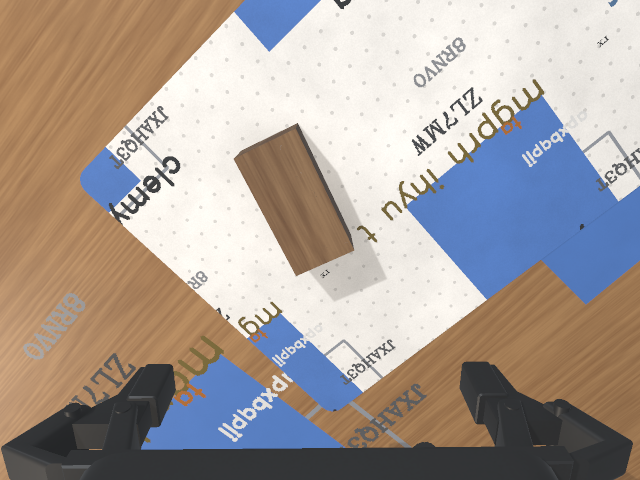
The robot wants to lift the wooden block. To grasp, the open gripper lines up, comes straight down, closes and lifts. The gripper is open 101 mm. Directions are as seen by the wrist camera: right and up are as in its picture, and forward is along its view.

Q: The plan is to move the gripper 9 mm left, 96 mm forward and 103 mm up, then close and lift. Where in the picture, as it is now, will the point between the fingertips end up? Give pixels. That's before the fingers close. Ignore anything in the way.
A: (301, 141)

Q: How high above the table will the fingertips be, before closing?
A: 11 mm

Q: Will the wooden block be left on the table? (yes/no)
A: yes

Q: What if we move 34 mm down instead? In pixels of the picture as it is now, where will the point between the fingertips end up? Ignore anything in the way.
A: (317, 472)

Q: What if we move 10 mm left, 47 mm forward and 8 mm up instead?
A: (296, 328)

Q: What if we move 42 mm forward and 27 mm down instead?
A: (317, 411)

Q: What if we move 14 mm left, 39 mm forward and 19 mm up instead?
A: (286, 306)

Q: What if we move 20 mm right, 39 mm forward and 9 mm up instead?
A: (363, 331)

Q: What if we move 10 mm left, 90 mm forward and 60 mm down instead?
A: (300, 440)

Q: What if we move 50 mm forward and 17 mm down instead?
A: (318, 381)

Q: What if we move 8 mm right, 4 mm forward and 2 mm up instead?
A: (341, 367)
